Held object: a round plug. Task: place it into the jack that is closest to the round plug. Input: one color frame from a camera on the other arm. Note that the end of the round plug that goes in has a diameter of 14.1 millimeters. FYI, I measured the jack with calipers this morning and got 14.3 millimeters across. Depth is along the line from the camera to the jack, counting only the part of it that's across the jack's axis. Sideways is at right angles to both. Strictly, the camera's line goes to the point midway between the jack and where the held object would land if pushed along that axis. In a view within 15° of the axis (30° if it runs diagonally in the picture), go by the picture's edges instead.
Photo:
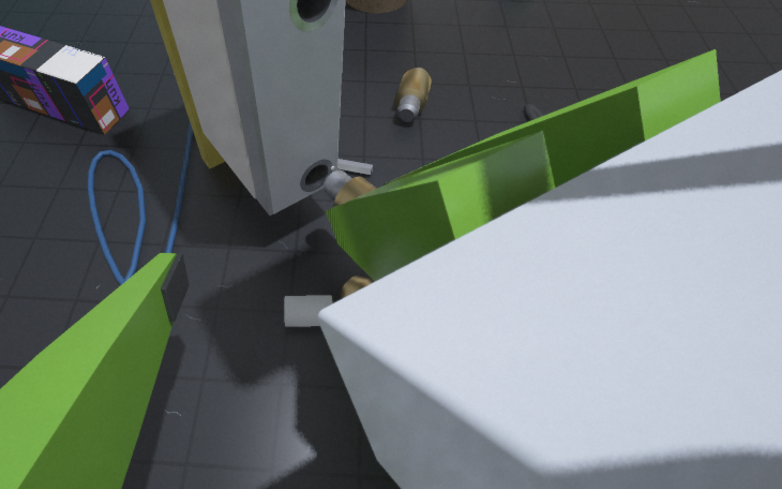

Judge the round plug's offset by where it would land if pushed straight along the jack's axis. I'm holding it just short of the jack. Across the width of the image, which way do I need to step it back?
To the left.
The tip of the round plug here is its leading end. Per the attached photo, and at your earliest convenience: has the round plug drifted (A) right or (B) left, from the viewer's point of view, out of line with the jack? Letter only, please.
A
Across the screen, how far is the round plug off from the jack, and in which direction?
3.9 mm to the right
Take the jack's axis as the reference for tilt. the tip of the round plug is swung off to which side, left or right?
left
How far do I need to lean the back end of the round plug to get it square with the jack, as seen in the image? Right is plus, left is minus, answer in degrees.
-7°
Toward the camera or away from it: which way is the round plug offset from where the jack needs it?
Toward
